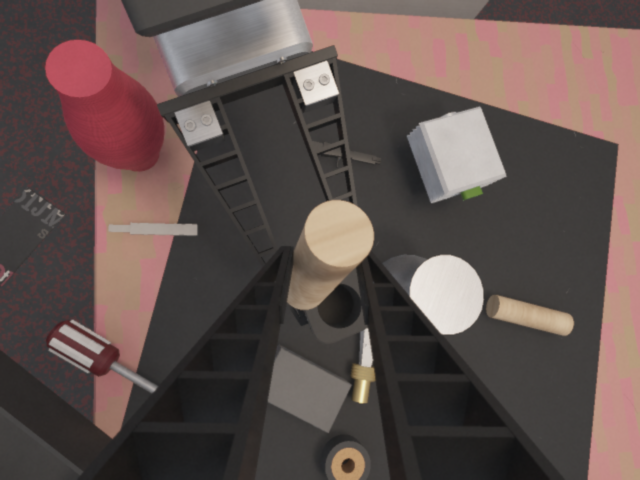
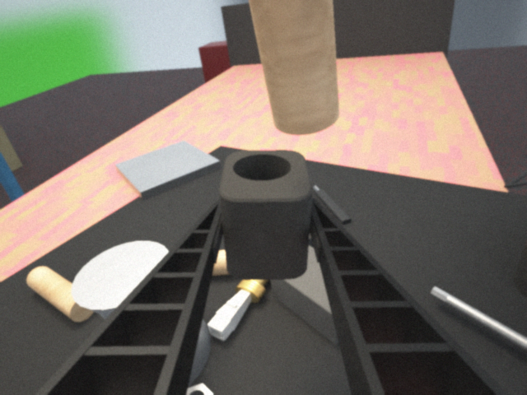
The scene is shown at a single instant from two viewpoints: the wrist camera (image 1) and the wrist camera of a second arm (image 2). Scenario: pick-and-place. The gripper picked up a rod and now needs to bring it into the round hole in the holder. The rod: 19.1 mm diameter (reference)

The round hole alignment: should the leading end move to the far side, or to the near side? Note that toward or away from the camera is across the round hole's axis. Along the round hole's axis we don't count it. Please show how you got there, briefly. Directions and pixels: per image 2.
Leading end at (306, 117), round hole at (262, 166)
Gap along the axis ≈ 23.4 mm
Pushed straight in, it lands at (302, 186)
Its miss has a component of 19.7 px to the near side
Scale that way ≈ 1.39 px/mm
Offset = 19.7 / 1.39 = 14.2 mm
Answer: Far side

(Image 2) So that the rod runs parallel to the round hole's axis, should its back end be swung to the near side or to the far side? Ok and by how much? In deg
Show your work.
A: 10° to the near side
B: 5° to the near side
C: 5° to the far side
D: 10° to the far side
If it were straight, the rod would be seen about 71° from end-on
It's seen about 61° from end-on
Its back end leans 71 - 61 = 10° to the near side, so its leading end points to the far side
Answer: D

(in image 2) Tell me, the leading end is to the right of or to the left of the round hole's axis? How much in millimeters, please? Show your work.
Leading end at (306, 117), round hole at (262, 166)
Gap along the axis ≈ 23.4 mm
Pushed straight in, it lands at (302, 186)
Its miss has a component of 40.6 px right
Scale that way ≈ 2.92 px/mm
Offset = 40.6 / 2.92 = 13.9 mm
Answer: Right, 13.9 mm
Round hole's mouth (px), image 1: (339, 305)
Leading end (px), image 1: (303, 286)
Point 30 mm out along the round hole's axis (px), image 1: (348, 309)
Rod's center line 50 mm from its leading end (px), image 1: (327, 251)
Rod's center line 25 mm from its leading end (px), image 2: (293, 26)
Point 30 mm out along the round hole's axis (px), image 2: (260, 81)
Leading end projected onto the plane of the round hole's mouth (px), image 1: (302, 286)
